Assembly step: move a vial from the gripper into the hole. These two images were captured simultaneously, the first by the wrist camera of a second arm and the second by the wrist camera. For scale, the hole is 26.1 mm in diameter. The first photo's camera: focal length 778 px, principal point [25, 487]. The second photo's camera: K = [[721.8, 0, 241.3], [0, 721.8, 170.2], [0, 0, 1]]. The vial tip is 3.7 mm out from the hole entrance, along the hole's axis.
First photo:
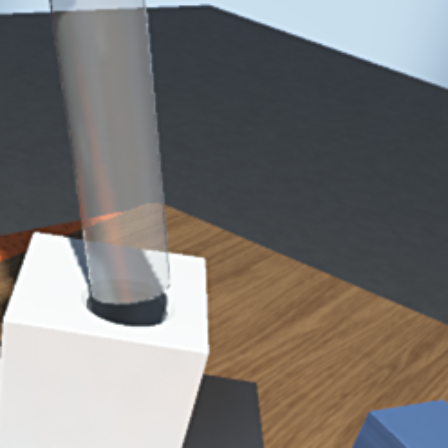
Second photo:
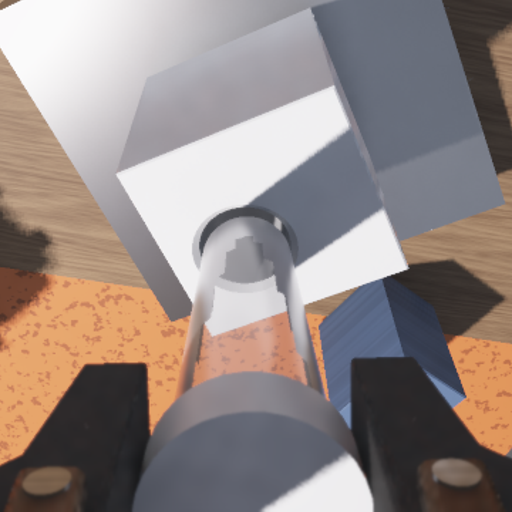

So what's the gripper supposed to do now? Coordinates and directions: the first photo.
Swing the vial's back end 17 deg right and 7 deg towards the camera, pivoting on its tip. Then guide it straight in.
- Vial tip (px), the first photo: [131, 291]
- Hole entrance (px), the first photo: [128, 302]
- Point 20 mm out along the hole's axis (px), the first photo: [139, 242]
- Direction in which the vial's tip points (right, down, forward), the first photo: [0.19, 0.83, 0.53]
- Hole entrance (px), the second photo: [245, 250]
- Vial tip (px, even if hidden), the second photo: [246, 258]
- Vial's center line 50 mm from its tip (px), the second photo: [248, 326]
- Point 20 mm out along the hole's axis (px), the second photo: [245, 294]
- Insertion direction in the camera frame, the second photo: [0.00, -0.47, 0.88]
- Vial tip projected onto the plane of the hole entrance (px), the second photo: [246, 251]
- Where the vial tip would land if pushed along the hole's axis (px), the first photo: [129, 302]
